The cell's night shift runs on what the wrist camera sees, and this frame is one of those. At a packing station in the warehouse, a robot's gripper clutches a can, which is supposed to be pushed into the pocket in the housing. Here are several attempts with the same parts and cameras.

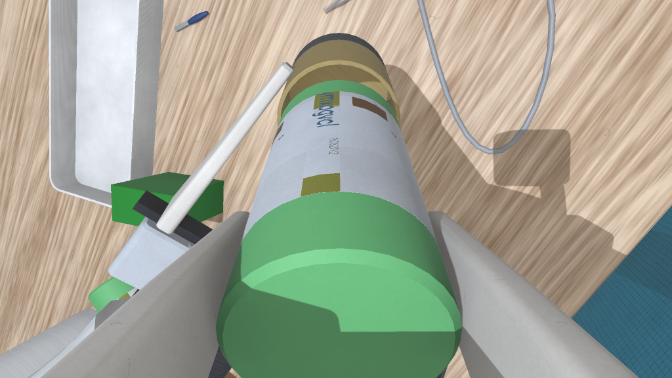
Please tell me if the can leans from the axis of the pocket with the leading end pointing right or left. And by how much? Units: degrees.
0°

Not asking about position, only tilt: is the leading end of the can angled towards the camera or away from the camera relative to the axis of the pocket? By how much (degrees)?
0°

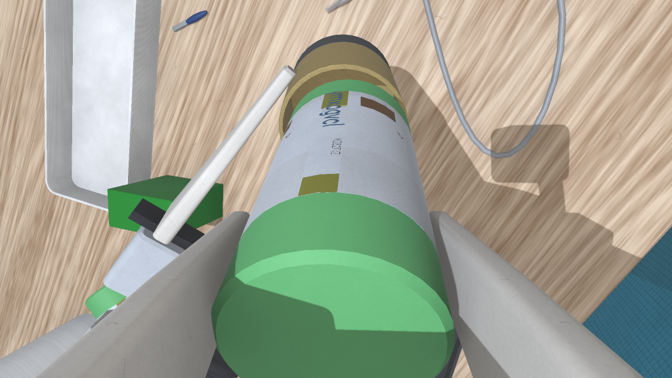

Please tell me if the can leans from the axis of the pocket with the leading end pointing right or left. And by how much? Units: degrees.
Right, 3°

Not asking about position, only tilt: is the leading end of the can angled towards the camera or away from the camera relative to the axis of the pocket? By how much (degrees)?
0°

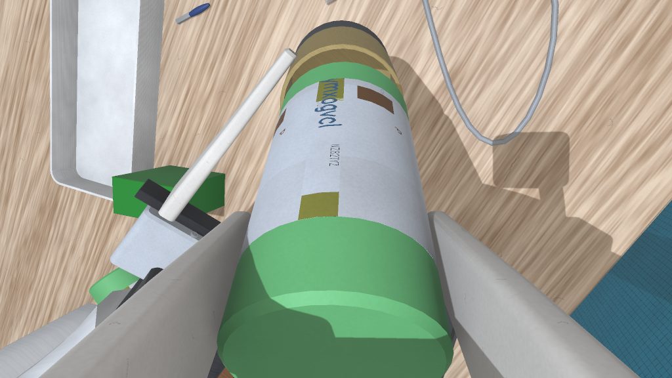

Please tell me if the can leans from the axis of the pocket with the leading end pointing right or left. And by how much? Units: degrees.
Right, 2°

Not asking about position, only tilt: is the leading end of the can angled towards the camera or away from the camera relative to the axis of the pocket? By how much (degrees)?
Towards, 9°

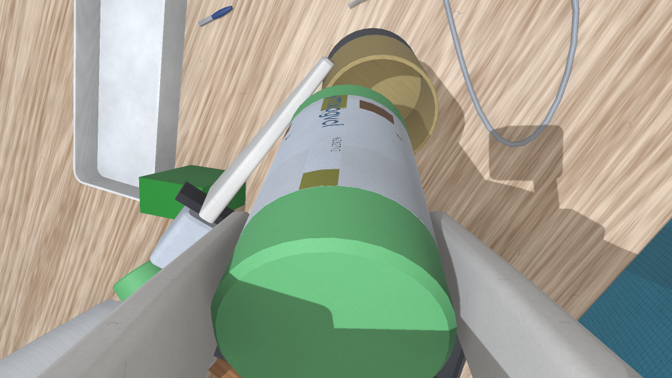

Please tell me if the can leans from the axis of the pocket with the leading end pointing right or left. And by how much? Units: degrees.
Right, 3°

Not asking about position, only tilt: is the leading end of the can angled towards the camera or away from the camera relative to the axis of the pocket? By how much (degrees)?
Away, 3°
